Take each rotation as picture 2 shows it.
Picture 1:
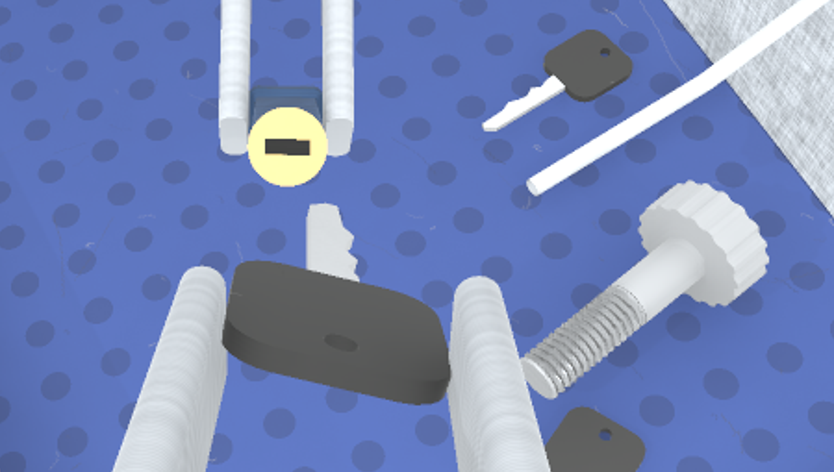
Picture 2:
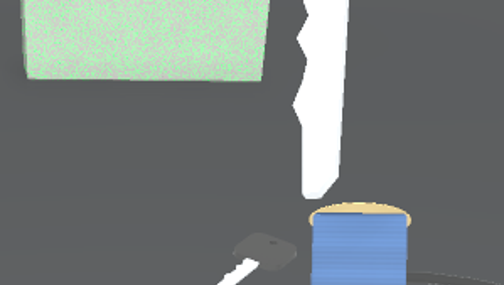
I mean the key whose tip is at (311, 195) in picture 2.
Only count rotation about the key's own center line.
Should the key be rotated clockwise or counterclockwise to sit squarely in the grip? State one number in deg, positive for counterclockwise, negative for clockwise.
-13
